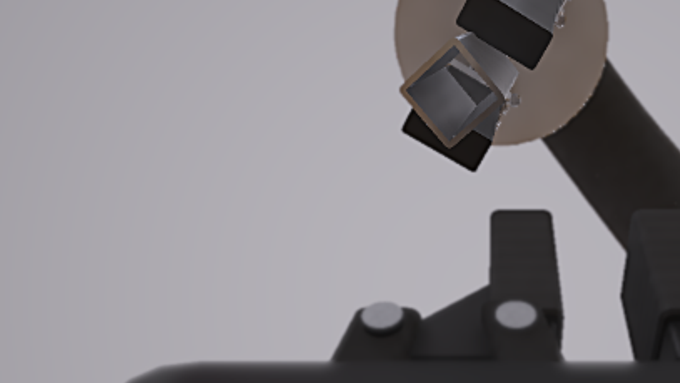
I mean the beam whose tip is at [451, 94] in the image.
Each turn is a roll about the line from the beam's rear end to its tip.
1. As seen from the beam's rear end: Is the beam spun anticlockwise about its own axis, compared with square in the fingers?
Yes
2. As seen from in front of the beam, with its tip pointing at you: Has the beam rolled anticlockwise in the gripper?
No
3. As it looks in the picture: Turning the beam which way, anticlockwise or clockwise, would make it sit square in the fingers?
Anticlockwise
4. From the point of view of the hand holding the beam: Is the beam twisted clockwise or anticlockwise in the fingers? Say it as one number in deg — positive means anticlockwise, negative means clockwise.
20
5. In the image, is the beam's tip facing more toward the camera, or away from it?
Toward
